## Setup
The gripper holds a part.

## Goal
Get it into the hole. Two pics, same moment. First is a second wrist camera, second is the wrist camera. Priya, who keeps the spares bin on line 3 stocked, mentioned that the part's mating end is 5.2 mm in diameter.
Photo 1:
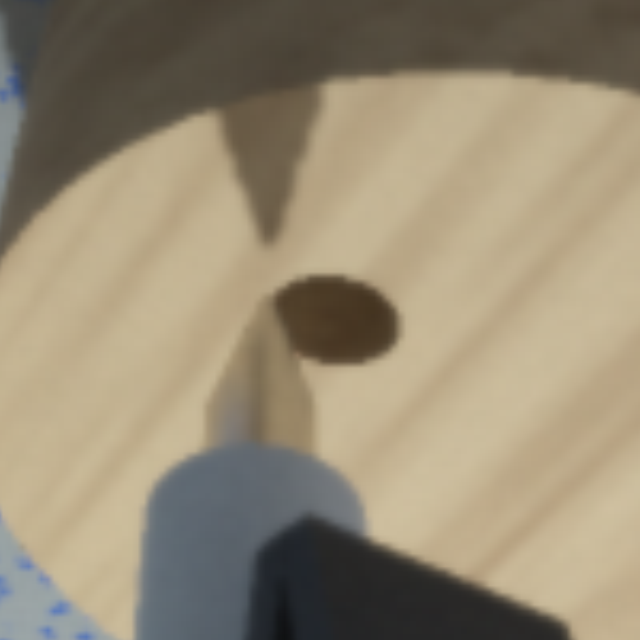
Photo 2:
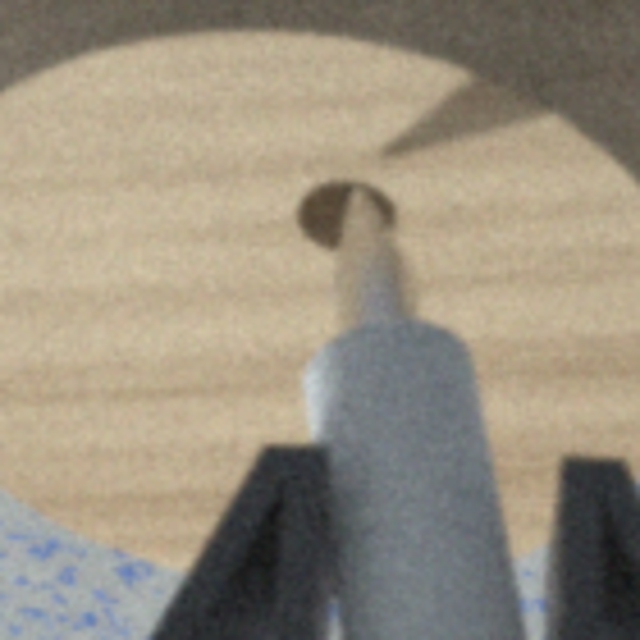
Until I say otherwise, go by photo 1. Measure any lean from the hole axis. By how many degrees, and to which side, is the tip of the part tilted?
5.0° to the left
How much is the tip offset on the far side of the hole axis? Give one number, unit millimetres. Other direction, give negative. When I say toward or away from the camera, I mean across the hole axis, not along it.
-2.7
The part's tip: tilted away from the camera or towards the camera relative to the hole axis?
away
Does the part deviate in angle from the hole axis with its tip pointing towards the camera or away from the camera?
away
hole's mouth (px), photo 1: [334, 321]
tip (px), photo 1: [267, 301]
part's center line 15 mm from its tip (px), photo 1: [255, 524]
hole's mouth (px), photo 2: [347, 217]
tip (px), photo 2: [357, 191]
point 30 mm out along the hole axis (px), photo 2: [318, 601]
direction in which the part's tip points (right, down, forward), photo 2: [-0.15, -0.85, 0.51]
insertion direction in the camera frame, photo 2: [0.03, -0.85, 0.52]
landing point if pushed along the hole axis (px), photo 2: [359, 169]
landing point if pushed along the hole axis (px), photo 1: [272, 271]
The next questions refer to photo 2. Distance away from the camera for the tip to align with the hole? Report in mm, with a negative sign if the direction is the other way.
4.3
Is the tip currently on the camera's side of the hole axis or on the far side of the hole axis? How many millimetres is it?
camera's side, 4.3 mm
